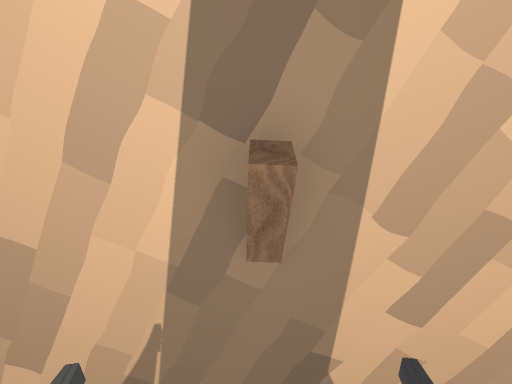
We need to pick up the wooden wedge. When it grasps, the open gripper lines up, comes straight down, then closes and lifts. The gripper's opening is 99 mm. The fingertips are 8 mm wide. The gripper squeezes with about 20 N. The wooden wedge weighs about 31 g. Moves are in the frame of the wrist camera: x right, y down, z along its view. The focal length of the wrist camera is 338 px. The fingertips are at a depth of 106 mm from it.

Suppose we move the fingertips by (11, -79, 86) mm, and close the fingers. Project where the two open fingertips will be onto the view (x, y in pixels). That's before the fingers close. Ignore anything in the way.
(180, 152) and (354, 145)

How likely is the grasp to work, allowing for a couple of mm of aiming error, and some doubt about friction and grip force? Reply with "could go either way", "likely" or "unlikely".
could go either way
